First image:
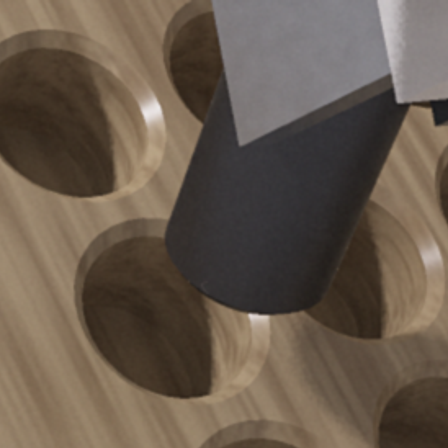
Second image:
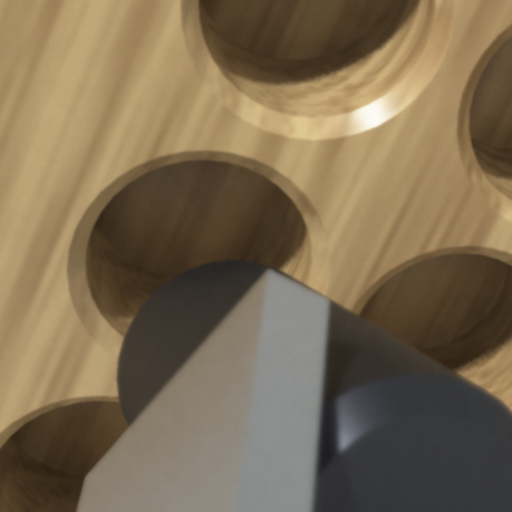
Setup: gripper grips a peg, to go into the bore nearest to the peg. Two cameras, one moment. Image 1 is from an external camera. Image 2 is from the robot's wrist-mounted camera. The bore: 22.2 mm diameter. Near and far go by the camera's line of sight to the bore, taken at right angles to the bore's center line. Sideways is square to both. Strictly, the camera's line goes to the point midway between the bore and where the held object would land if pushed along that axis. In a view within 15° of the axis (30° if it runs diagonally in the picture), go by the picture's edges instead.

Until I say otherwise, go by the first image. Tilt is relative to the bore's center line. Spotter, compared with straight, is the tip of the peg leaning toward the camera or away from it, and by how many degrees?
Toward the camera, 12.6°
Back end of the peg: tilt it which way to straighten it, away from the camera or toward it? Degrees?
Toward the camera, 12.6°
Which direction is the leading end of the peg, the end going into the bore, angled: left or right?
right
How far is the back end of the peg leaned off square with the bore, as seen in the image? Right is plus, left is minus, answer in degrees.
-15.3°
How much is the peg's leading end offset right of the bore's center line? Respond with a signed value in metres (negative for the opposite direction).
+0.0031
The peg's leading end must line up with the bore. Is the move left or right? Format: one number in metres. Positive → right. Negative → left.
-0.0031
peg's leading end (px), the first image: (243, 269)
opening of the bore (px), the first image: (173, 309)
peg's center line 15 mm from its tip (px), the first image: (284, 164)
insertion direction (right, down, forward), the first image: [-0.32, 0.44, 0.84]
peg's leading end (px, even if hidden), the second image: (223, 364)
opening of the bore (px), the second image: (201, 270)
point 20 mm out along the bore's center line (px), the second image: (213, 379)
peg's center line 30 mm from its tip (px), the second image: (332, 466)
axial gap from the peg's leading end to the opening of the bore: 0.0126 m
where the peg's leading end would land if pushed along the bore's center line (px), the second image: (215, 297)
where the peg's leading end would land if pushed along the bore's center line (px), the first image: (197, 321)
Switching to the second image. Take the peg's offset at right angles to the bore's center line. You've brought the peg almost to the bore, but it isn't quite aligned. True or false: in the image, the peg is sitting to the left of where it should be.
False
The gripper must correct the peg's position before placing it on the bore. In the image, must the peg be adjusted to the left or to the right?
To the left
